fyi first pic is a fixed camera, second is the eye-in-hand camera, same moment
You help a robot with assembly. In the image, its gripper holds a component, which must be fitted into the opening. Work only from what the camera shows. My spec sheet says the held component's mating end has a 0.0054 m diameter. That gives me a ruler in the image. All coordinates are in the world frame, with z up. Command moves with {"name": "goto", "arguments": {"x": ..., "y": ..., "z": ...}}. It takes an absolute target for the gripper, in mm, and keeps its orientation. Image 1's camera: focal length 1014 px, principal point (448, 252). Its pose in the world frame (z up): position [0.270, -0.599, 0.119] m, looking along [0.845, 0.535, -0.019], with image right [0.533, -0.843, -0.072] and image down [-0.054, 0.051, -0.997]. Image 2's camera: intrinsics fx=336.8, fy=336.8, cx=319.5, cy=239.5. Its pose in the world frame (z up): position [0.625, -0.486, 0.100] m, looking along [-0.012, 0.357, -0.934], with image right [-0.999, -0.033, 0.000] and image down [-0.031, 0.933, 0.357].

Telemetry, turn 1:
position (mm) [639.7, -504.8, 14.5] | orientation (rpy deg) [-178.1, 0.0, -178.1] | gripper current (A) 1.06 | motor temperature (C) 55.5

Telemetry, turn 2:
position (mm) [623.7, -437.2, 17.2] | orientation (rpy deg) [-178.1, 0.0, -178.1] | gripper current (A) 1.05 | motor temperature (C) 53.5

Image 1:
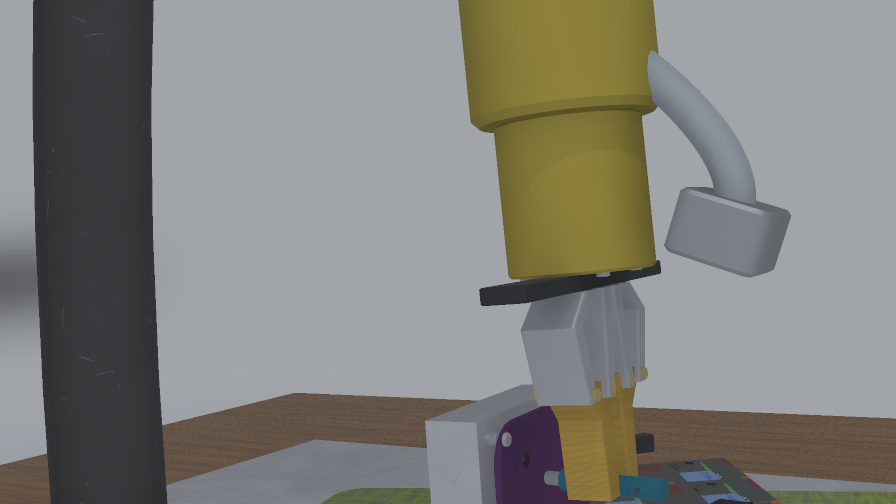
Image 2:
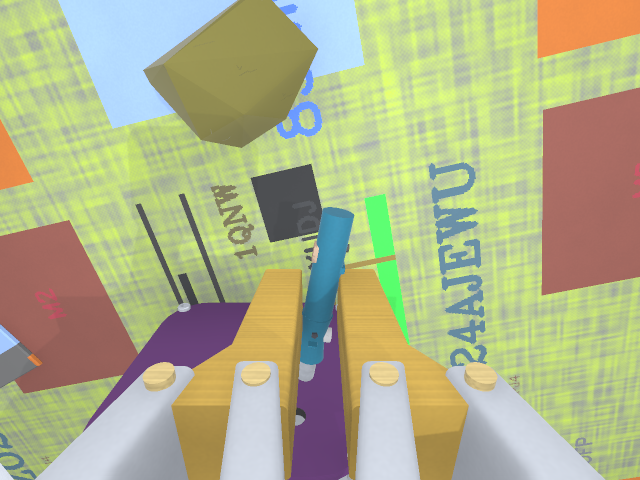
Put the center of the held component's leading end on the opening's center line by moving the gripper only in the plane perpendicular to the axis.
{"name": "goto", "arguments": {"x": 626.4, "y": -437.1, "z": 22.9}}

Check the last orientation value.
[-178.1, 0.0, -178.1]

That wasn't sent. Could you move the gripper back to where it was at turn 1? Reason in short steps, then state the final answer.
Now at [623.7, -437.2, 17.2]
Move by [16.0, -67.6, -2.7]
x: 623.7 + 16.0 = 639.7
y: -437.2 - 67.6 = -504.8
z: 17.2 - 2.7 = 14.5
=> {"name": "goto", "arguments": {"x": 639.7, "y": -504.8, "z": 14.5}}
